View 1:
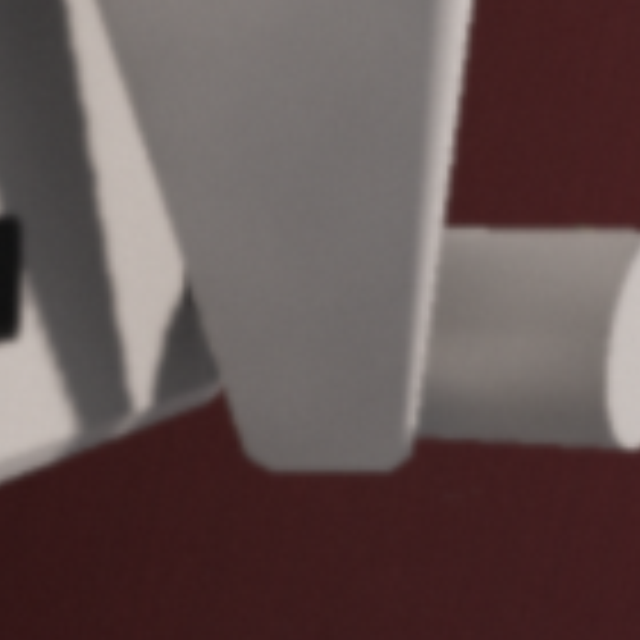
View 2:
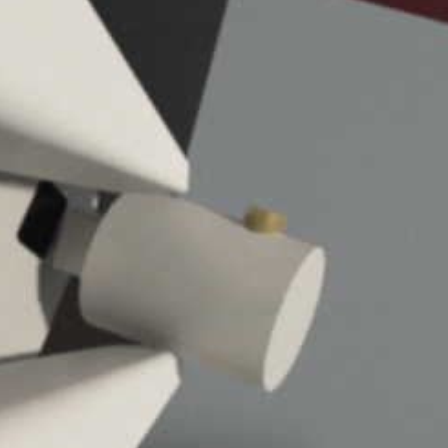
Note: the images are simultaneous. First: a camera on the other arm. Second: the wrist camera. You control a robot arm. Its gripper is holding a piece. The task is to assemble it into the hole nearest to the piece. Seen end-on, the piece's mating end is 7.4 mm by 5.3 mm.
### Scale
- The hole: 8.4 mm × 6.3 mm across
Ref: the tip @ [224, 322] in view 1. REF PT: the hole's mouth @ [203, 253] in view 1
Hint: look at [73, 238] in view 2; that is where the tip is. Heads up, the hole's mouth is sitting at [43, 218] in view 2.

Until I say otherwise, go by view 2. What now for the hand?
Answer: Tilt the piece's tail end 11 deg up in the image and 5 deg away from the camera, pivoting on its tip. Turn it 24 deg clockwise, as seen from its tail end. Move the piece 2 mm up in the image and 4 mm towards the camera. Then push it straight in.
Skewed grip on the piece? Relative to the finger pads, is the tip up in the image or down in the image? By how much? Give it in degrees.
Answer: 18 deg up
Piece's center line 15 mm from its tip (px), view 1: [426, 329]
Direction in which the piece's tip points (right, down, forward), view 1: [-0.94, 0.00, 0.35]
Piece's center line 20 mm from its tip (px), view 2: [218, 291]
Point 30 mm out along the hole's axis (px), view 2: [291, 250]
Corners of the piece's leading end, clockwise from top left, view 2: [69, 208], [96, 212], [77, 267], [49, 266]
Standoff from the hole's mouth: 2 mm
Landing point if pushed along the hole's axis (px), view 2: [62, 237]
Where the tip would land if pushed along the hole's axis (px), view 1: [202, 322]
